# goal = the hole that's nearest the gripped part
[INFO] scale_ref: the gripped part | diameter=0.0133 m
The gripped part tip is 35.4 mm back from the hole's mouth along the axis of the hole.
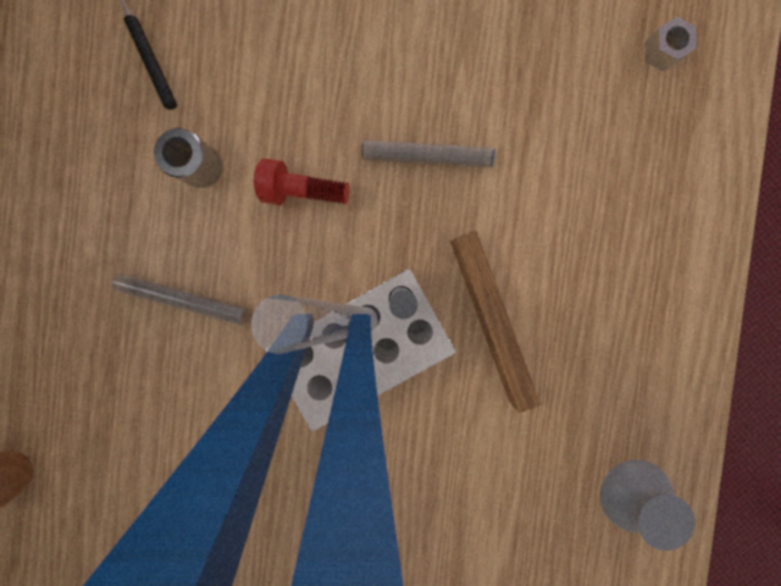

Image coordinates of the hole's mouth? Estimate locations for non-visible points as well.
[367, 317]
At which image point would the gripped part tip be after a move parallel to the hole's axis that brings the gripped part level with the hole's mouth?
[370, 313]
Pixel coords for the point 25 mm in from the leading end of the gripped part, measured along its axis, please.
[353, 320]
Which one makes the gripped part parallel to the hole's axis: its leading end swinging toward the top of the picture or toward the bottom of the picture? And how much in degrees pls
6.3 degrees up
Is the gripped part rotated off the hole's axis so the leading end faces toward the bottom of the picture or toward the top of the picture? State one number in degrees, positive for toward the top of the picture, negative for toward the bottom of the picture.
-6.3
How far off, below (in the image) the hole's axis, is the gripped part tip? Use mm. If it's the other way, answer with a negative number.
-2.4
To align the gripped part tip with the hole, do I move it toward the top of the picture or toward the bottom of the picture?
Down
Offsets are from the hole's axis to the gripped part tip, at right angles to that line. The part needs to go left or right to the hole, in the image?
Left
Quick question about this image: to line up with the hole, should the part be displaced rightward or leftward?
It should be displaced leftward.
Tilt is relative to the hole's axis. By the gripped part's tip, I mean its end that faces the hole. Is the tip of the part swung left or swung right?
It's swung right.
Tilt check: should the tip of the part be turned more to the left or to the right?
left
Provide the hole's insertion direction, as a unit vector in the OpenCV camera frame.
[0.00, -0.02, 1.00]
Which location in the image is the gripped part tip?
[364, 320]
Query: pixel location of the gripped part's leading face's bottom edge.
[364, 332]
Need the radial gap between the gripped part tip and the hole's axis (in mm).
2.8
